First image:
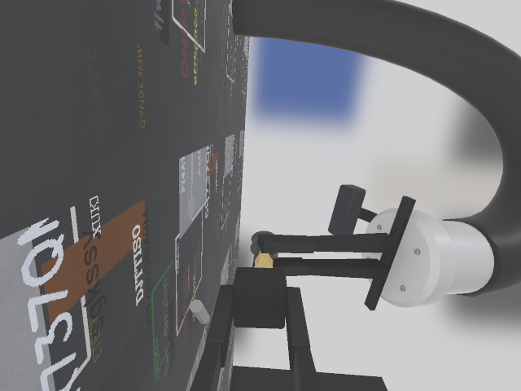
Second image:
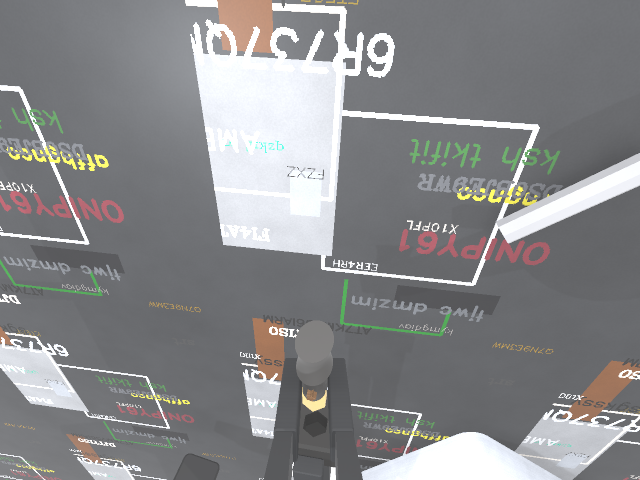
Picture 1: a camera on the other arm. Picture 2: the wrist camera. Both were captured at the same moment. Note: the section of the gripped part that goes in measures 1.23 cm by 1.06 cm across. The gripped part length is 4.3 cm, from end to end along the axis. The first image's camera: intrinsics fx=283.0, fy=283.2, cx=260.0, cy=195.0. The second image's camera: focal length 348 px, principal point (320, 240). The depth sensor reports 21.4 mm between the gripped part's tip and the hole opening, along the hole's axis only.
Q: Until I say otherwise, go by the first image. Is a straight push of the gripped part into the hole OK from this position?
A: Yes. It's lined up and straight, so guide it straight in.
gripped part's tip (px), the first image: (263, 268)
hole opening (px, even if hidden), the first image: (263, 288)
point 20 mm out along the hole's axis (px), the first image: (264, 270)
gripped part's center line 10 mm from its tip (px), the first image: (263, 260)
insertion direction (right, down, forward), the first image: [-0.02, 0.30, -0.95]
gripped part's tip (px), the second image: (314, 399)
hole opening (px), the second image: (315, 423)
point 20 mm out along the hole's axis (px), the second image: (315, 402)
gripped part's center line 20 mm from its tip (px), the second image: (314, 374)
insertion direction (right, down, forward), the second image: [0.00, 0.81, 0.58]
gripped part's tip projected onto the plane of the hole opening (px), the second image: (315, 422)
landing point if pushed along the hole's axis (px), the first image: (263, 288)
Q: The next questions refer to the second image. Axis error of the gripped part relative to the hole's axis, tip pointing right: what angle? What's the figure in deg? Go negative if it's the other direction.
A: 0
